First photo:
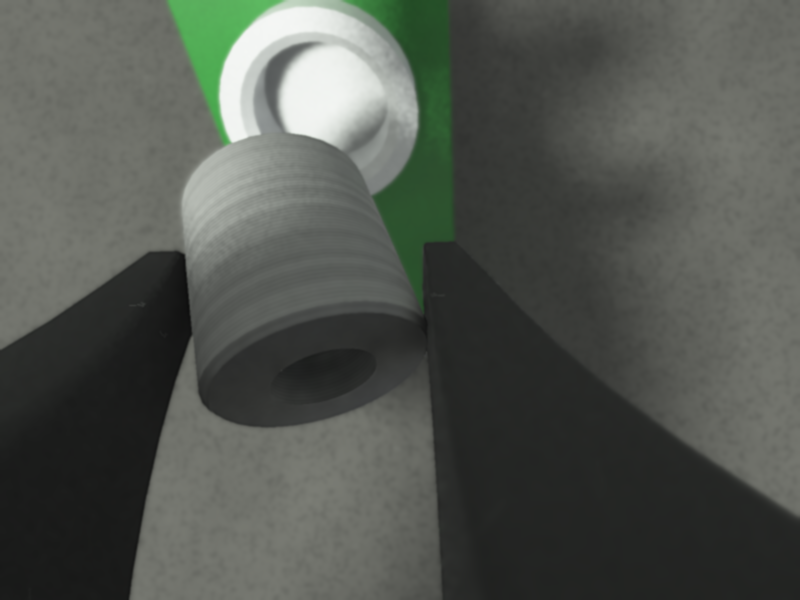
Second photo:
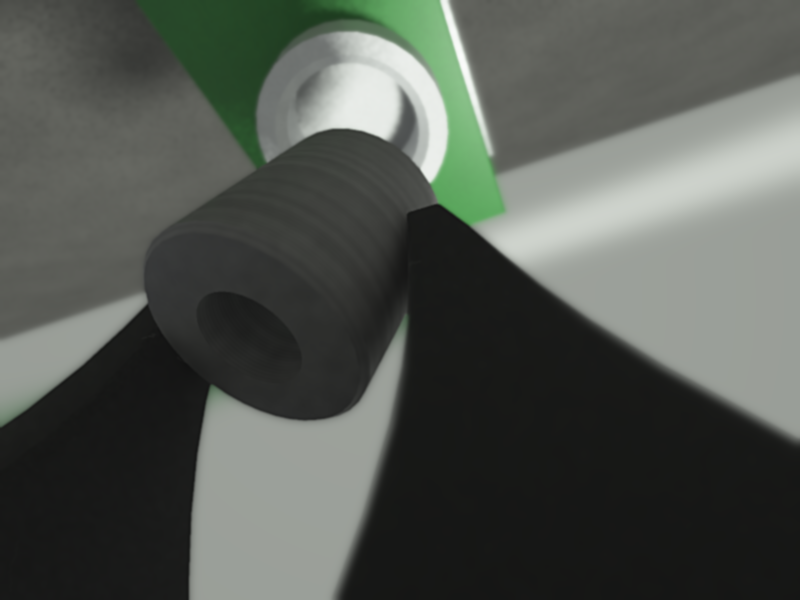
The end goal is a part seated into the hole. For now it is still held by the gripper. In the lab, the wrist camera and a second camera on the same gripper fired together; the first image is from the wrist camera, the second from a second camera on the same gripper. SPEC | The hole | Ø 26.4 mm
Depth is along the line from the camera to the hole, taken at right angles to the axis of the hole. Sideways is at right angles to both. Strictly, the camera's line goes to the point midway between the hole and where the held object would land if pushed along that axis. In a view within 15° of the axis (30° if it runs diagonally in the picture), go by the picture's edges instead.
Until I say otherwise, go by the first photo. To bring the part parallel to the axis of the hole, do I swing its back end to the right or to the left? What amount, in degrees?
left, 21 deg
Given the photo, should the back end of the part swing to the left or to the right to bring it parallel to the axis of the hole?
left
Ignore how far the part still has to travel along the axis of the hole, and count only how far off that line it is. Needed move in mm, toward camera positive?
1.8 mm
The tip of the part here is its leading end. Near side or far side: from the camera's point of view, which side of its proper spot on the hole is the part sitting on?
Far side
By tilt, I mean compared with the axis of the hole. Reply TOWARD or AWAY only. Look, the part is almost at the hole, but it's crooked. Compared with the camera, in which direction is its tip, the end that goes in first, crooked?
TOWARD
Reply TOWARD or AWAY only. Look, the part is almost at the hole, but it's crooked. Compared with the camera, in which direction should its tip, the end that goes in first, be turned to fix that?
AWAY
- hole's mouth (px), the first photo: (321, 121)
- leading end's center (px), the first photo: (280, 212)
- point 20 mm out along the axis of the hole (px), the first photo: (307, 171)
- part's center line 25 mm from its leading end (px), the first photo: (320, 360)
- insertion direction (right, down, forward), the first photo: [-0.02, -0.69, 0.72]
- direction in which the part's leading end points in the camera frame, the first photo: [-0.32, -0.78, 0.53]
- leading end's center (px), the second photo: (356, 218)
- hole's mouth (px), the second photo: (353, 138)
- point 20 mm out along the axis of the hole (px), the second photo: (346, 190)
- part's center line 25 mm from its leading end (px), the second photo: (261, 326)
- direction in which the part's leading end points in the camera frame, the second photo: [0.33, -0.59, 0.74]
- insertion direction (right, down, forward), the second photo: [-0.02, -0.69, 0.72]
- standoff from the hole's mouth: 30.6 mm
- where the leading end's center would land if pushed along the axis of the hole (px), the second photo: (364, 130)
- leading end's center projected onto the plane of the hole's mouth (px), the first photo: (307, 125)
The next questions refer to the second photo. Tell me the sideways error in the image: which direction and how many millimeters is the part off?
Right, 2.0 mm
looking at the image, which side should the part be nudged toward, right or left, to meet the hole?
left
